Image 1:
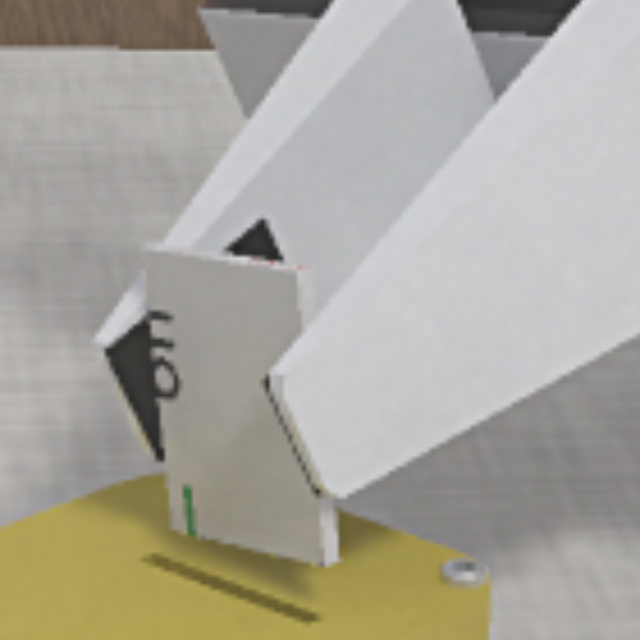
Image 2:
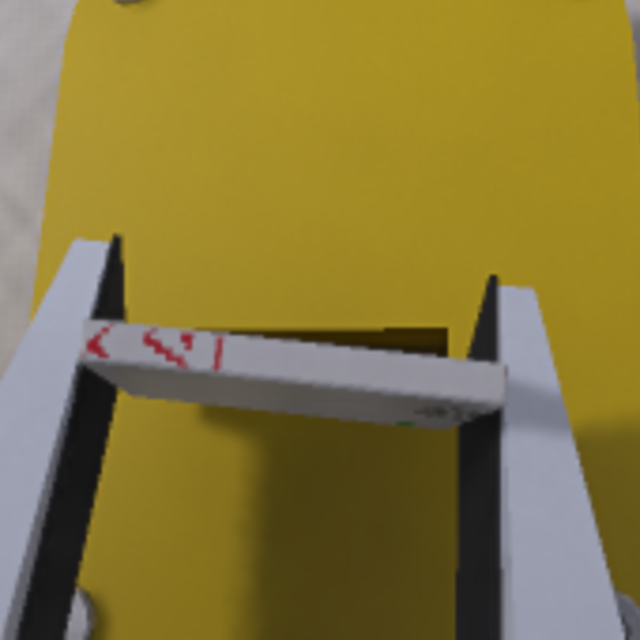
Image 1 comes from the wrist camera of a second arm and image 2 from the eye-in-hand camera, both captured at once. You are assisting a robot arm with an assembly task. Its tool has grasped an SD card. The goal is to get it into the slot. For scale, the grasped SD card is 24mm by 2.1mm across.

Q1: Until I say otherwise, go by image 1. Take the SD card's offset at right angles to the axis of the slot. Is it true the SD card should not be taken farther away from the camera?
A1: Yes
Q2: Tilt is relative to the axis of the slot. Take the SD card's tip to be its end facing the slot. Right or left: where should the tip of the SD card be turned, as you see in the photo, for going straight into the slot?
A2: left
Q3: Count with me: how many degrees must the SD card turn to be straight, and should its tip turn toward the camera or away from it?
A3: 6 degrees, away from the camera.
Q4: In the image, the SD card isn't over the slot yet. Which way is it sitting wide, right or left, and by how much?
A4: Right, 2.6 mm
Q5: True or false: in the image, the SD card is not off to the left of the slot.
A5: True
